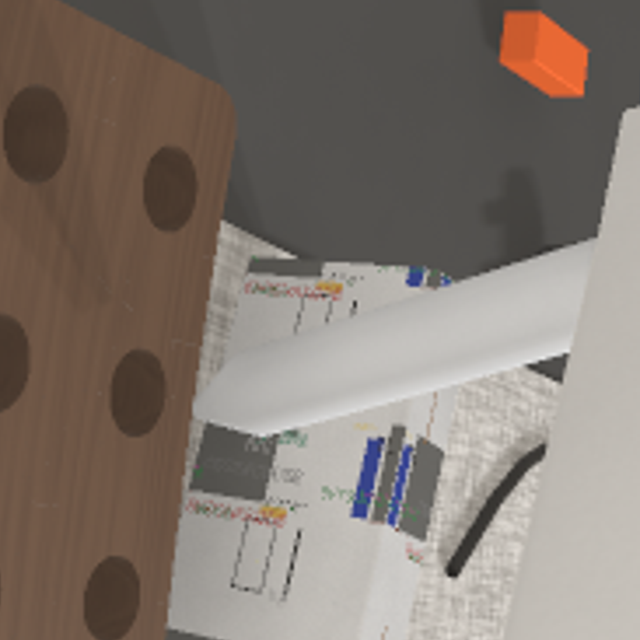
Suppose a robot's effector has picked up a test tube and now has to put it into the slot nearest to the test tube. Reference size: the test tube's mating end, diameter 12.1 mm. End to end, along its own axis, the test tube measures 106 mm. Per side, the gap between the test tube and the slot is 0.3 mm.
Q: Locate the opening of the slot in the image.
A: [138, 392]
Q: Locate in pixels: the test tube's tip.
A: [199, 409]
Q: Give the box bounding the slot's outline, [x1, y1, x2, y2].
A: [109, 348, 165, 437]
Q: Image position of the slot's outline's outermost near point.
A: [110, 388]
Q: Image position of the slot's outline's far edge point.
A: [165, 397]
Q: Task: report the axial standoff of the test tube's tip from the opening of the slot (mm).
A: 9.2 mm
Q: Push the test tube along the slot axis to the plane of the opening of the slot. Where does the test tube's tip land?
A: [150, 401]
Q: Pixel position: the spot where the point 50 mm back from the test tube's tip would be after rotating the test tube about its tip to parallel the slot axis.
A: [518, 449]
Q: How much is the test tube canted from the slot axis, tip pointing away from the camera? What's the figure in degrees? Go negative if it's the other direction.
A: 8.5
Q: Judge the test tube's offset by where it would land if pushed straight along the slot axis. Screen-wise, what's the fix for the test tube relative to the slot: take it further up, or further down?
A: Take it further up on the screen.
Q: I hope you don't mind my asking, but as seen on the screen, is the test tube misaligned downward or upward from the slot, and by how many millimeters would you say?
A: Downward, 1.0 mm
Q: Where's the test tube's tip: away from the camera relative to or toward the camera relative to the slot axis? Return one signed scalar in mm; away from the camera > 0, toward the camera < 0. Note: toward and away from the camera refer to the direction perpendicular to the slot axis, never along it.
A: 2.9
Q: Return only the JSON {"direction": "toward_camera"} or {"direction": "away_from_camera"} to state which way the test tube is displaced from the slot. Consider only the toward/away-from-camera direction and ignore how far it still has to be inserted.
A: {"direction": "away_from_camera"}
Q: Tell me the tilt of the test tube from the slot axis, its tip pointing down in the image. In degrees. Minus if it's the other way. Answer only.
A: 17.3
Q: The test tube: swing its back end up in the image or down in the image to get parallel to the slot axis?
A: Down
